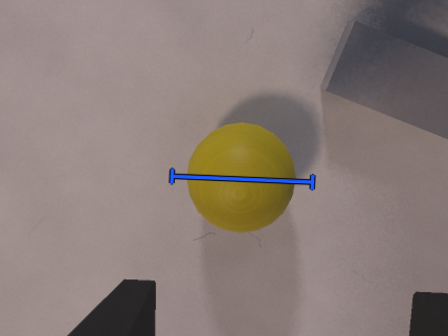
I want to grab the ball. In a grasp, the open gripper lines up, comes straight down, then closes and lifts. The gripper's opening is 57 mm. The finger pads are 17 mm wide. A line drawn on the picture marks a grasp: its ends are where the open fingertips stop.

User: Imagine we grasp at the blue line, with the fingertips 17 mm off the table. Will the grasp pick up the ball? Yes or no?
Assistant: Yes
